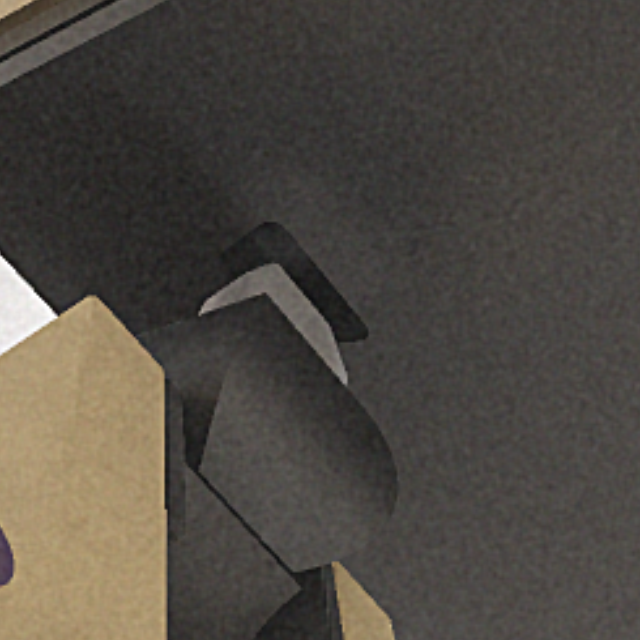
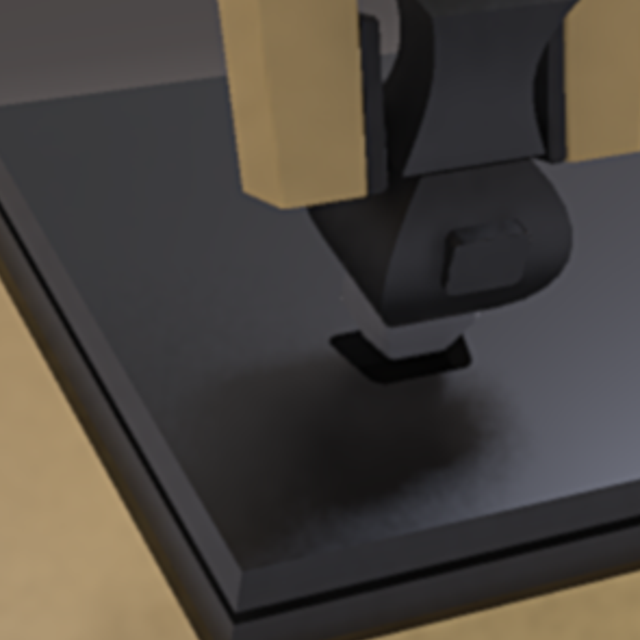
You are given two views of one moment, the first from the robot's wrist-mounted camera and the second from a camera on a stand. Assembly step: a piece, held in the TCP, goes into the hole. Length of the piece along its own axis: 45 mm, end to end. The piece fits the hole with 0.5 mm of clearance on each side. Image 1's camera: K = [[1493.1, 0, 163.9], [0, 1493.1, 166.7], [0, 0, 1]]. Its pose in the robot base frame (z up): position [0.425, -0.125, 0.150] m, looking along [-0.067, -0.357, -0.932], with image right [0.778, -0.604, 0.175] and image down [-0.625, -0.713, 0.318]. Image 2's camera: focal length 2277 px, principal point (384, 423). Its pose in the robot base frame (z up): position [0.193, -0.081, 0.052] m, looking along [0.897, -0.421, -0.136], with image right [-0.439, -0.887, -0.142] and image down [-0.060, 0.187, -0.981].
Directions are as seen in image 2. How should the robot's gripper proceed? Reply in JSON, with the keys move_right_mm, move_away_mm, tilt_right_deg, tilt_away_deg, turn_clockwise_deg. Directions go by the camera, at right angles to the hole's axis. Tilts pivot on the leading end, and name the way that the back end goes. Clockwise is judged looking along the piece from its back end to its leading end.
{"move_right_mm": 0.0, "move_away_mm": 0.0, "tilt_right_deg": 0, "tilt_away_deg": 0, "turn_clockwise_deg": 0}
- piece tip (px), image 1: (283, 302)
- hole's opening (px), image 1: (287, 291)
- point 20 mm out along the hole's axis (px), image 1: (223, 454)
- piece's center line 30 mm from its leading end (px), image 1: (180, 566)
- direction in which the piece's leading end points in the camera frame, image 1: [0.33, -0.63, 0.70]
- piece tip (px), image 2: (409, 339)
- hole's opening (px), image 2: (407, 350)
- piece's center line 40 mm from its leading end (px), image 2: (473, 24)
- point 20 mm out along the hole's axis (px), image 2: (437, 202)
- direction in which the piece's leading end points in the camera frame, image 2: [-0.15, 0.75, 0.65]
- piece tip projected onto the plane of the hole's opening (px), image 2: (407, 350)
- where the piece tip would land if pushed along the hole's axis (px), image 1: (287, 291)
